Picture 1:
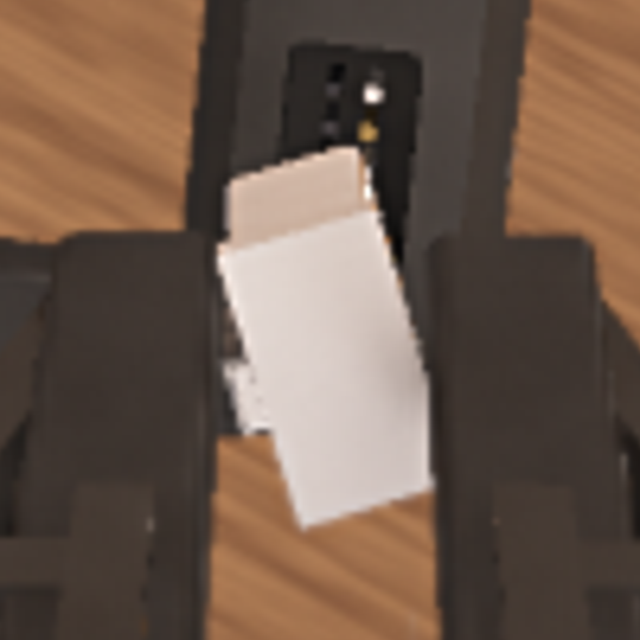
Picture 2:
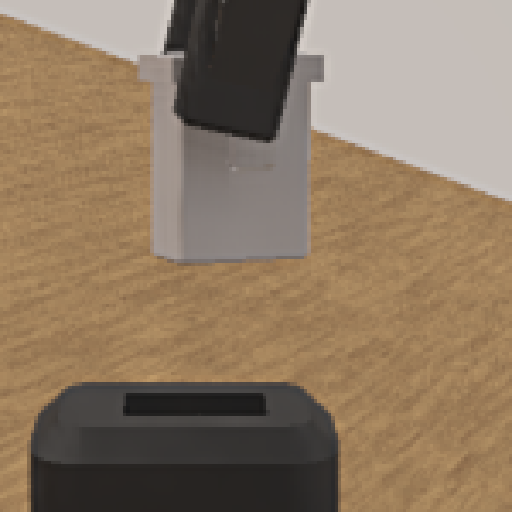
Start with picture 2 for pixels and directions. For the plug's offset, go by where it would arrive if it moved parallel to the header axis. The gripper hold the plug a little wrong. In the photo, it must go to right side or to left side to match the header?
Left side
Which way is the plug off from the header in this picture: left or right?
right
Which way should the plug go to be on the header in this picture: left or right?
left
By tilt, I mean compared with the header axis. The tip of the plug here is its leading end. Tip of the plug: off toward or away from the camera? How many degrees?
Toward, 5°
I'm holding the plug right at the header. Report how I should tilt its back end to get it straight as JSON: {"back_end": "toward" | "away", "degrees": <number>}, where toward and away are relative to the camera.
{"back_end": "toward", "degrees": 5}
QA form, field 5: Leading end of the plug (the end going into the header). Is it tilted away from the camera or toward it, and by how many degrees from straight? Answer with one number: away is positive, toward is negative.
-5°
